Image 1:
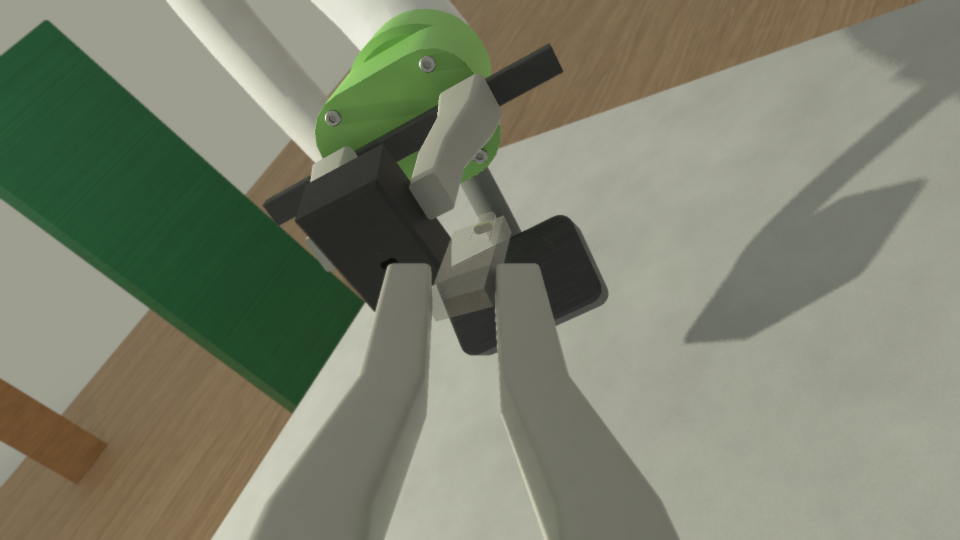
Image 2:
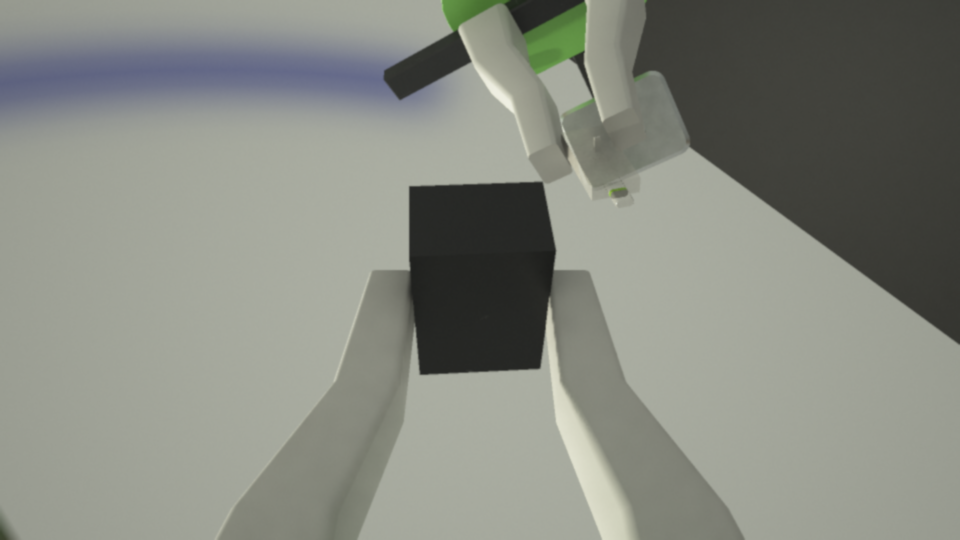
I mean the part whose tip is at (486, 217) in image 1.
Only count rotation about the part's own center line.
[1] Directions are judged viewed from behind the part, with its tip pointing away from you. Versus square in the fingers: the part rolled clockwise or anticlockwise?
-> Anticlockwise
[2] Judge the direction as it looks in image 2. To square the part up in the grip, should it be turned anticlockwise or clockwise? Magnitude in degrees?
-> 24.9 degrees anticlockwise
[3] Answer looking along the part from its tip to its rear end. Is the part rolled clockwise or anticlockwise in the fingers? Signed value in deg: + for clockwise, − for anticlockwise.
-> 24.9
